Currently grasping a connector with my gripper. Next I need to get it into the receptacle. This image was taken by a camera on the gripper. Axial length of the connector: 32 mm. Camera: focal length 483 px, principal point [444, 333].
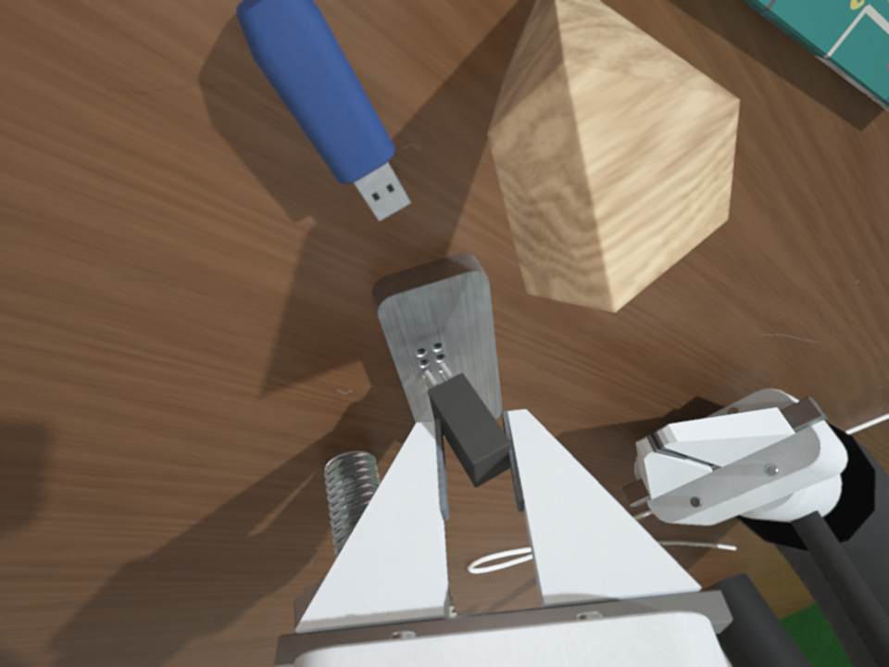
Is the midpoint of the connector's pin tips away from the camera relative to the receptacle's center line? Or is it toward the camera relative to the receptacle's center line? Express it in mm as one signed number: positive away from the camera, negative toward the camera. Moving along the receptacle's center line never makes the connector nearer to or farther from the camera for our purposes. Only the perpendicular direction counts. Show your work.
Leading end at [435, 378], receptacle at [432, 360]
Gap along the axis ≈ 4.2 mm
Pushed straight in, it lands at [432, 367]
Its miss has a component of 6.6 px away from the camera
Scale that way ≈ 2.13 px/mm
Offset = 6.6 / 2.13 = 3.1 mm
Answer: 3.1
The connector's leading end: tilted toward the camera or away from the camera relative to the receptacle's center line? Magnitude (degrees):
toward, 6°
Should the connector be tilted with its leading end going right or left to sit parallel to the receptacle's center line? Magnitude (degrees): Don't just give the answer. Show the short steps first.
Leading end at [435, 378]
30 mm back along its center line: [488, 460]
If it were straight, that would be at [467, 464]
The difference has a component of 21.7 px right
At about 3.86 px/mm, that's 21.7 / 3.86 = 5.6 mm
Its tail end leans asin(5.6 / 30) = 11° that way, so its leading end points left
Answer: right, 11°
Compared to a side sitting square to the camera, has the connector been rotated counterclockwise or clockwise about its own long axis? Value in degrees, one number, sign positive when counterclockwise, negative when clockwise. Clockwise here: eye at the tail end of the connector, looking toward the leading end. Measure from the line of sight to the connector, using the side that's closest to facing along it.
-12
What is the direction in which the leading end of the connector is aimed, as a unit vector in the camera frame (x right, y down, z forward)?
[-0.47, -0.66, 0.58]
